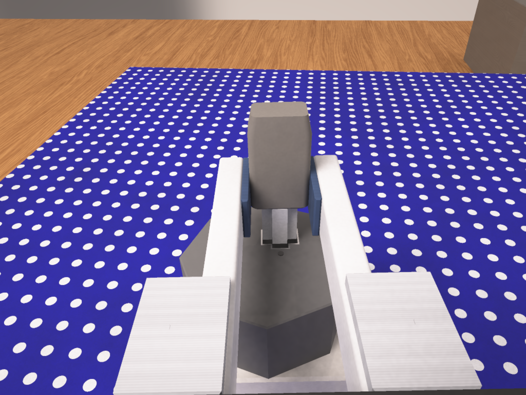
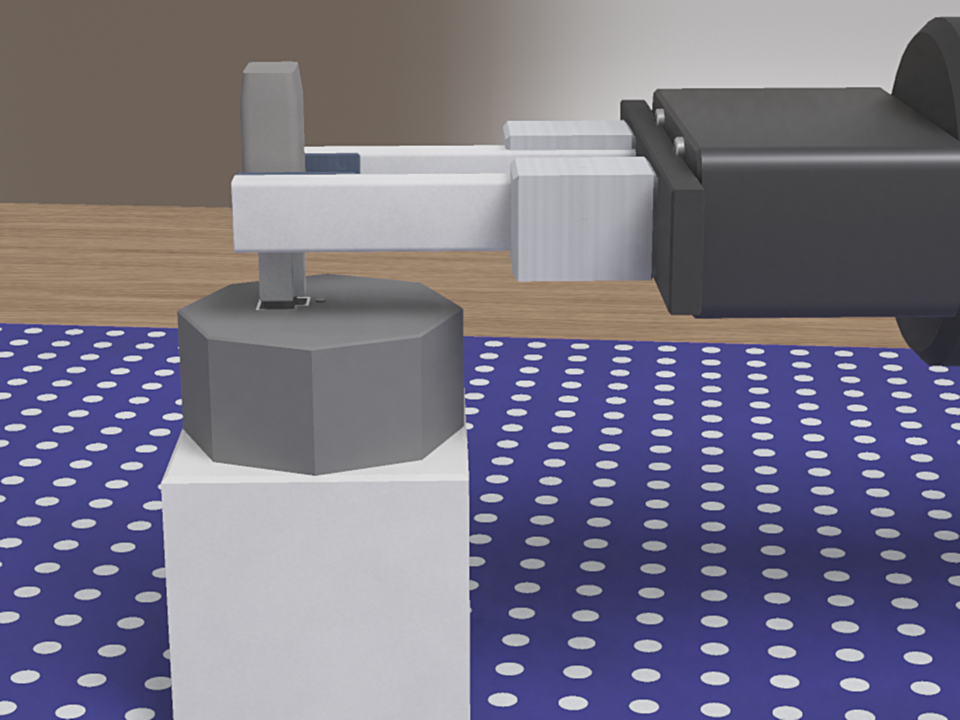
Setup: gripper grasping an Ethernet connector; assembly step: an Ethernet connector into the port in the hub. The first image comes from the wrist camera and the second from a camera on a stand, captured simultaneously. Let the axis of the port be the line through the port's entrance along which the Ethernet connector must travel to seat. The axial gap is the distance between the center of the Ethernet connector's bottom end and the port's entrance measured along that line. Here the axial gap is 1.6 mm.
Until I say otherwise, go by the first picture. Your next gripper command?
It's lined up and straight, so guide it straight in.
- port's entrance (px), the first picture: (279, 236)
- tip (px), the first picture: (279, 233)
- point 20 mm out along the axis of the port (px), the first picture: (279, 190)
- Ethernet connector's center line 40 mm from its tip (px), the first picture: (279, 130)
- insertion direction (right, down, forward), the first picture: [0.02, 0.81, 0.59]
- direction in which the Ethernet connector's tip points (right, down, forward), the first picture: [0.02, 0.81, 0.59]
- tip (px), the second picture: (278, 294)
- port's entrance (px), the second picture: (278, 301)
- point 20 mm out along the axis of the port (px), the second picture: (275, 206)
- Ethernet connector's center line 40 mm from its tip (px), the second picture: (271, 100)
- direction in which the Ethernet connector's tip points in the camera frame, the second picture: [0.00, 0.96, 0.29]
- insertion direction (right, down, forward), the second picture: [0.00, 0.96, 0.29]
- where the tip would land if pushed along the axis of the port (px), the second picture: (278, 301)
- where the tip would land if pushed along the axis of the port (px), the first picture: (279, 236)
